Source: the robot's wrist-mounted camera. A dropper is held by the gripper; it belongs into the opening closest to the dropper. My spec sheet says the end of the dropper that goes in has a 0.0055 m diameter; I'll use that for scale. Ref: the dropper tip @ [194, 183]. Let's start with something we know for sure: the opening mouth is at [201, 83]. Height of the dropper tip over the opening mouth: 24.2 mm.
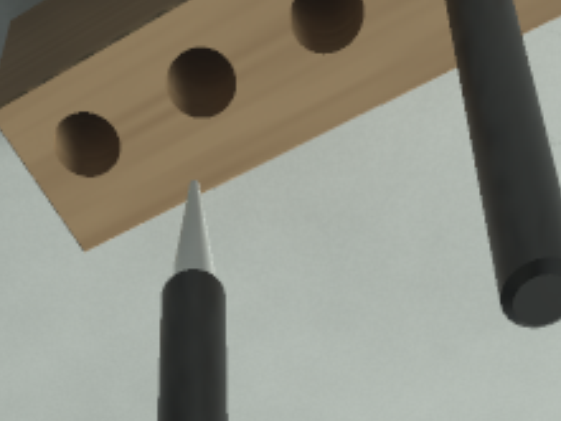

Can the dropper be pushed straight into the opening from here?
Yes. It's lined up and straight, so guide it straight in.
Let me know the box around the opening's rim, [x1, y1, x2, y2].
[166, 47, 236, 118]
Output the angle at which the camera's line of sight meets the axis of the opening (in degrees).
27 degrees
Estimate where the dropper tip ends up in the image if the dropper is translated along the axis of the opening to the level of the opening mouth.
[200, 83]
